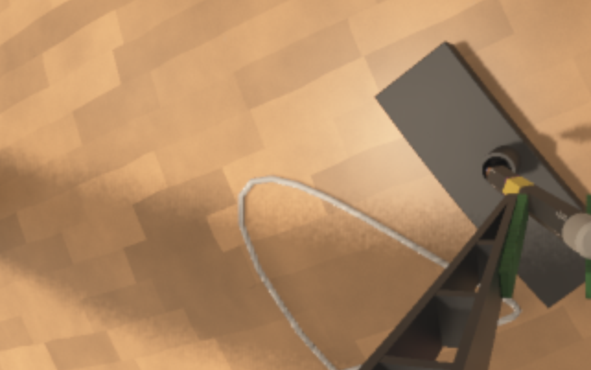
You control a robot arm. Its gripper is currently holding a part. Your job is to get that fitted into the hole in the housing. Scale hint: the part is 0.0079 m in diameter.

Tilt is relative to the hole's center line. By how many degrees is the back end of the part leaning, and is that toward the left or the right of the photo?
20°, toward the right.
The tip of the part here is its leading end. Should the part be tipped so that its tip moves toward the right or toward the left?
Its tip should move toward the right.
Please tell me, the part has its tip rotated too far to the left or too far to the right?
Too far to the left.
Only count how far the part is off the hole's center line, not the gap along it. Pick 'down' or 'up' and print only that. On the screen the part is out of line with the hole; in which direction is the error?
up
